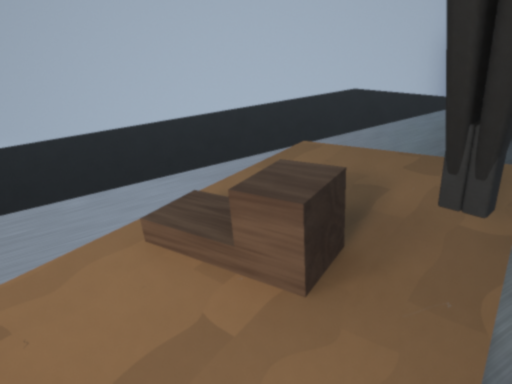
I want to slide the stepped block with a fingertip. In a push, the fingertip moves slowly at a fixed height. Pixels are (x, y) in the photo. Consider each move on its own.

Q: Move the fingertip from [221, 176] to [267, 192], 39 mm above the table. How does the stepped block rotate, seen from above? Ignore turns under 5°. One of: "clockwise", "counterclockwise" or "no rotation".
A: no rotation

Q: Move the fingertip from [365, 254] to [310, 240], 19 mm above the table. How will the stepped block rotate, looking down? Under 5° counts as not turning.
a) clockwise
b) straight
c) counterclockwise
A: b

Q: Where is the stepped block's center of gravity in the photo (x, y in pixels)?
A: [257, 222]

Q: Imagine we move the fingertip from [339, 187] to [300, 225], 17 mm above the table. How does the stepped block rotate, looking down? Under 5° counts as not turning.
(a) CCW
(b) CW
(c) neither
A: b

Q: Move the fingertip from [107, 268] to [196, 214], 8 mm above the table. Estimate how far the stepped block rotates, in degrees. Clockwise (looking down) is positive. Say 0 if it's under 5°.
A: 29

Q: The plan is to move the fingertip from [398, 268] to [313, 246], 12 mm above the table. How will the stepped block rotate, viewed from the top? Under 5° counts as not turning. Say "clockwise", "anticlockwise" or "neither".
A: neither

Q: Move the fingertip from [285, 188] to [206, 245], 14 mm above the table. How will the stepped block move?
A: It slides, and turns counterclockwise by about 50° (seen from above).

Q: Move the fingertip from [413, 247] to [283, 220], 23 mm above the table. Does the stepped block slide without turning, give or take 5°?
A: Yes
